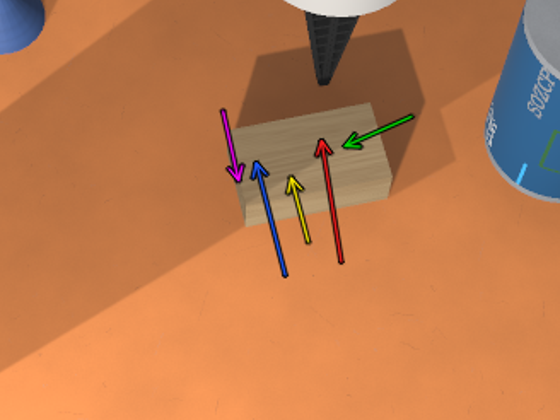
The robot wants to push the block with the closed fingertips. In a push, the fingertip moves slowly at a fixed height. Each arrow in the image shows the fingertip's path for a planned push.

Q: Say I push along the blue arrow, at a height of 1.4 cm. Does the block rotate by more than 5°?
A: Yes.
